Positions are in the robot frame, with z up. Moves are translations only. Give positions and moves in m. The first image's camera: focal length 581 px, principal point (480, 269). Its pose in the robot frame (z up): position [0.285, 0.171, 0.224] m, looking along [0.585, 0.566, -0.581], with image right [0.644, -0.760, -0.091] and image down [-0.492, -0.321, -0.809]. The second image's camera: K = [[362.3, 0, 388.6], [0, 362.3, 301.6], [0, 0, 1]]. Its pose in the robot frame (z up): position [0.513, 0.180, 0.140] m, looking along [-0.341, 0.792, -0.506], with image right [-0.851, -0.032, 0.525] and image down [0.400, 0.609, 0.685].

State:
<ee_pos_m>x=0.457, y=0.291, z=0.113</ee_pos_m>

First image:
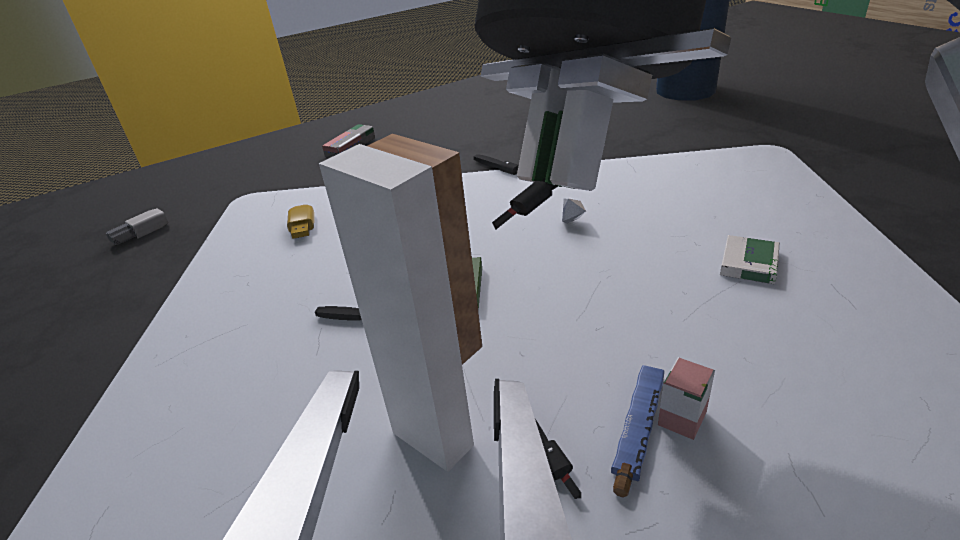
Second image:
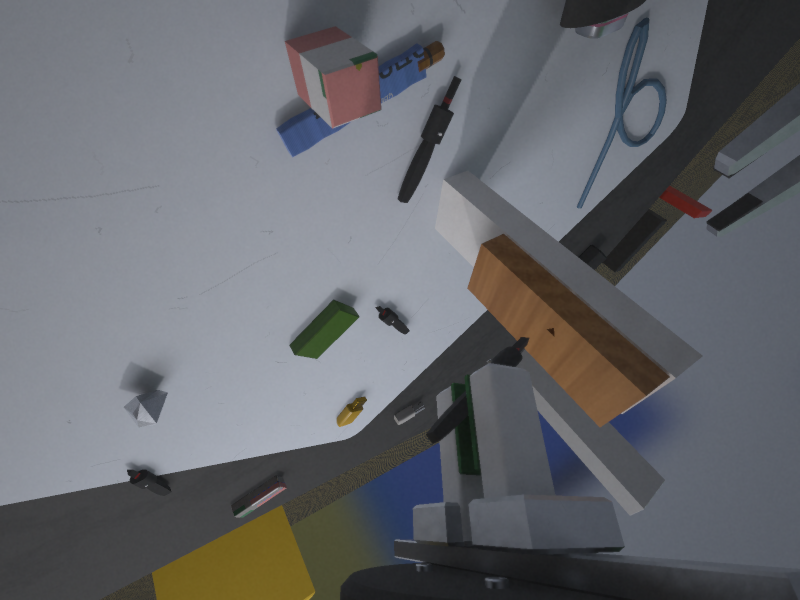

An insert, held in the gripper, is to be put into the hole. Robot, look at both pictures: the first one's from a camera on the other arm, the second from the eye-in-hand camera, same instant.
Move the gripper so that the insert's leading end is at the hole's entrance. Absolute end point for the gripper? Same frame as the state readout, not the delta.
x=0.440, y=0.298, z=0.114

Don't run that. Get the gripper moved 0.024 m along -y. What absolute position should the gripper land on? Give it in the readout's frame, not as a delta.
x=0.457, y=0.267, z=0.113
